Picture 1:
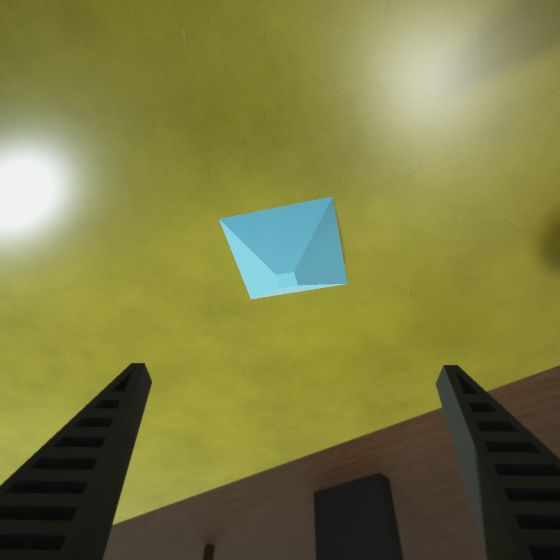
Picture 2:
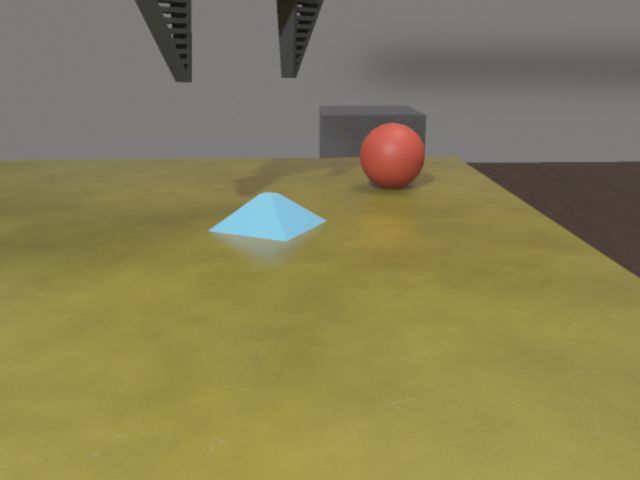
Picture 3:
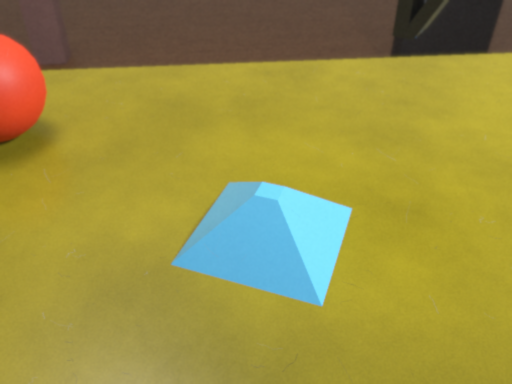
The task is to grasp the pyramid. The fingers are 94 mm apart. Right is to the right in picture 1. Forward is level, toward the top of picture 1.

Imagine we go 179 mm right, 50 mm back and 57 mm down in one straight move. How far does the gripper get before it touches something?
All the way
